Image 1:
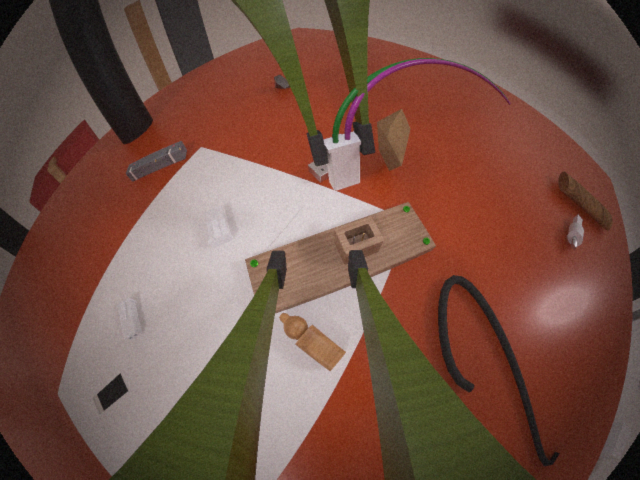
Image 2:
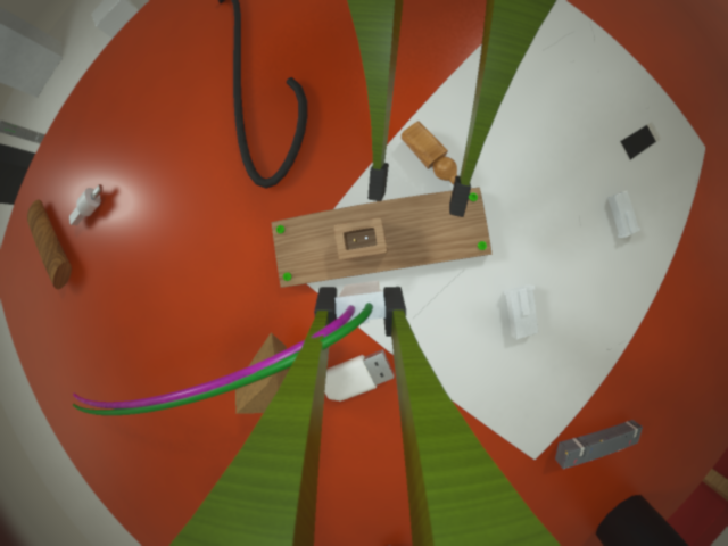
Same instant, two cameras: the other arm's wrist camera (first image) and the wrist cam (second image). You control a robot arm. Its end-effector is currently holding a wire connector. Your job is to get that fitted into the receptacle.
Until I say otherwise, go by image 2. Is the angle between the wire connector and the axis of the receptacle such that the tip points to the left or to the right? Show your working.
Tip at (362, 292)
20 mm back along its center line: (361, 302)
If it were straight, that would be at (357, 297)
The difference has a component of 3.8 px to the right
At about 2.76 px/mm, that's 3.8 / 2.76 = 1.4 mm
Its back end leans asin(1.4 / 20) = 4° that way, so its tip points to the left
Final answer: left

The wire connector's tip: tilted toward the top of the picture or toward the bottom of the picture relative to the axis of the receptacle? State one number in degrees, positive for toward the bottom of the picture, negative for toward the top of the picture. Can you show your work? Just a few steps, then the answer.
Tip at (362, 292)
20 mm back along its center line: (361, 302)
If it were straight, that would be at (357, 297)
The difference has a component of 5.0 px toward the bottom of the picture
At about 2.75 px/mm, that's 5.0 / 2.75 = 1.8 mm
Its back end leans asin(1.8 / 20) = 5° that way, so its tip points toward the top of the picture
Final answer: -5

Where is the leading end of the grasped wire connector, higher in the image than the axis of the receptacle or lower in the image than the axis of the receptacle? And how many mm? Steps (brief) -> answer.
Tip at (362, 292), receptacle at (359, 238)
Gap along the axis ≈ 17.5 mm
Pushed straight in, it lands at (366, 288)
Its miss has a component of 50.3 px toward the bottom of the picture
Scale that way ≈ 2.08 px/mm
Offset = 50.3 / 2.08 = 24.2 mm
Final answer: lower, 24.2 mm

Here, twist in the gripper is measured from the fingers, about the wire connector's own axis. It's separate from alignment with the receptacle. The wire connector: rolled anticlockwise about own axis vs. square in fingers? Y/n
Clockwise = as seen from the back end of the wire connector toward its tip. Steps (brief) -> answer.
Across its tip, its midline runs from (345, 294) to (380, 290)
Square in the fingers, that would run from (345, 292) to (380, 292)
So it's rolled about 8° anticlockwise
Final answer: yes

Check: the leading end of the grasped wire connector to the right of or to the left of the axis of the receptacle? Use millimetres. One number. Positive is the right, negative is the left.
3.1

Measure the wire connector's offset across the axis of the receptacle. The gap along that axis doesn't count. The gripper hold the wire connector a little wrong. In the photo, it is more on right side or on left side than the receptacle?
Right side
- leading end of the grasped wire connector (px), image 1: (344, 182)
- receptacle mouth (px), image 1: (359, 234)
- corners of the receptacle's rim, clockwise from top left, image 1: (343, 232), (368, 223), (375, 236), (350, 245)
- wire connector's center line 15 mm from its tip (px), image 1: (343, 161)
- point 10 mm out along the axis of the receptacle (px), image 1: (361, 225)
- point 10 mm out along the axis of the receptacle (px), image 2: (357, 236)
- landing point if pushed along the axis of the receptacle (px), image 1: (343, 201)
